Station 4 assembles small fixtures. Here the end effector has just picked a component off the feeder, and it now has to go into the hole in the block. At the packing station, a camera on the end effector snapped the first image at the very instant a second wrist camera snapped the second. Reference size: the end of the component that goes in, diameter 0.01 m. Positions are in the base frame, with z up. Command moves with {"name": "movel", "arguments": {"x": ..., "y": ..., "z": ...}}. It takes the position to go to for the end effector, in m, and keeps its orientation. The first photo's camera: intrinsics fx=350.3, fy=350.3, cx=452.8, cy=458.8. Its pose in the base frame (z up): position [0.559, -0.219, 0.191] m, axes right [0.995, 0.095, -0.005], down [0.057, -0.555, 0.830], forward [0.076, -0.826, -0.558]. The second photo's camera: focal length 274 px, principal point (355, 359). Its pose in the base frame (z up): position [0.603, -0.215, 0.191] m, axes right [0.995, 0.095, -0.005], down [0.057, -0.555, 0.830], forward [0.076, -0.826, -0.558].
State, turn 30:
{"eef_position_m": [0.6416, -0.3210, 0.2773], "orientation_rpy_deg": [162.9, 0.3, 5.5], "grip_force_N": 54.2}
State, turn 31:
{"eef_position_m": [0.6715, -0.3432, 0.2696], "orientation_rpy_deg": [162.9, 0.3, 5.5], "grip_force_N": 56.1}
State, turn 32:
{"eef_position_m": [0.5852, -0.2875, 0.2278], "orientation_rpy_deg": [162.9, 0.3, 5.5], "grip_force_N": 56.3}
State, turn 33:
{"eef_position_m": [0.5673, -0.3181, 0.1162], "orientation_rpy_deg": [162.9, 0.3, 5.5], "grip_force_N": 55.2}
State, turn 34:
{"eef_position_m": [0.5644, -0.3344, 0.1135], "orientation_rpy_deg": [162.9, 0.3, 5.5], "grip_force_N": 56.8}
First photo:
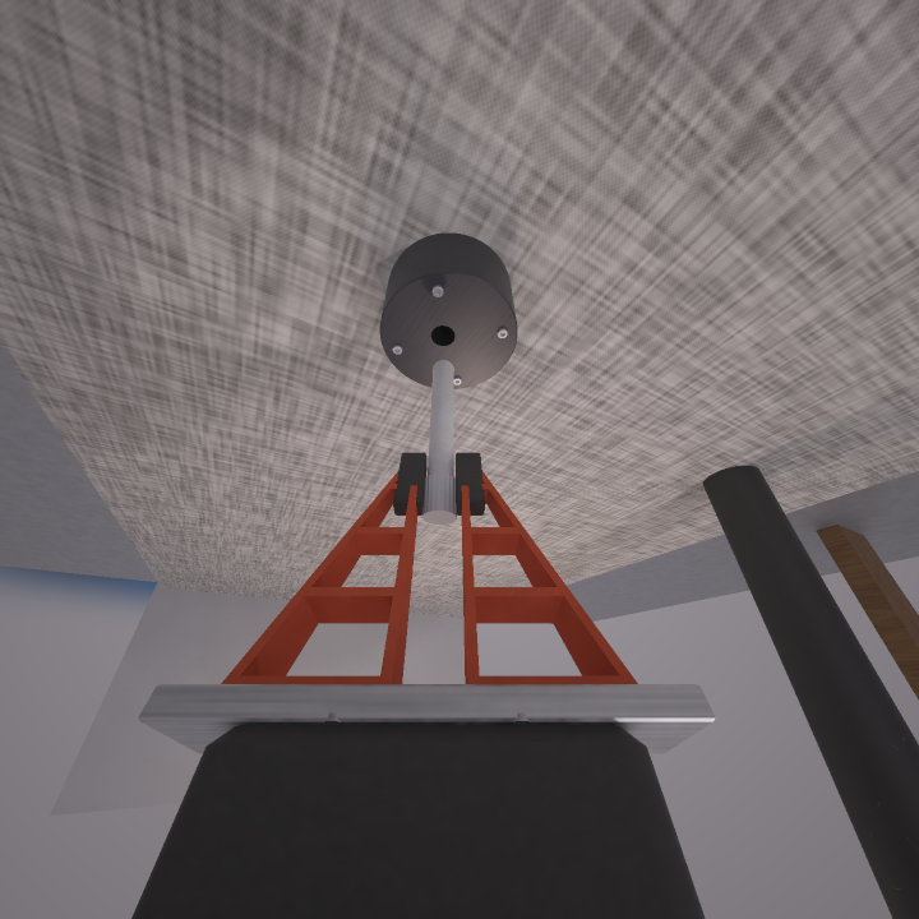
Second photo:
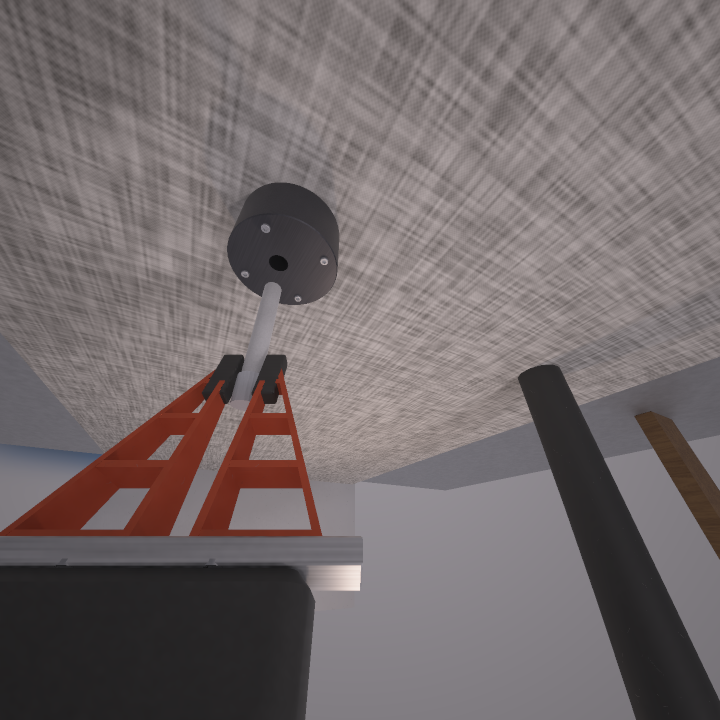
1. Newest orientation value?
[162.9, 0.3, 5.5]
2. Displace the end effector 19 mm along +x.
{"name": "movel", "arguments": {"x": 0.5834, "y": -0.3344, "z": 0.1135}}
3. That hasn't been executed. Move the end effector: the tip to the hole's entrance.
{"name": "movel", "arguments": {"x": 0.5637, "y": -0.3348, "z": 0.0895}}
